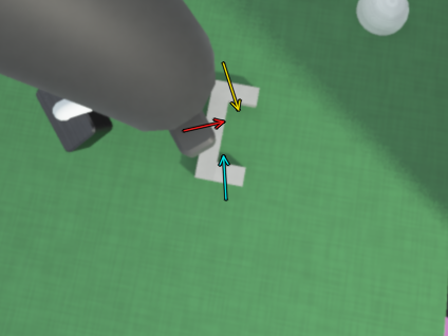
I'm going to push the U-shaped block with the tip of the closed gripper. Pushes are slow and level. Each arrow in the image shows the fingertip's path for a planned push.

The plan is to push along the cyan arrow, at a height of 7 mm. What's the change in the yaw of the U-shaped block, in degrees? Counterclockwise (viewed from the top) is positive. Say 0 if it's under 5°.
0
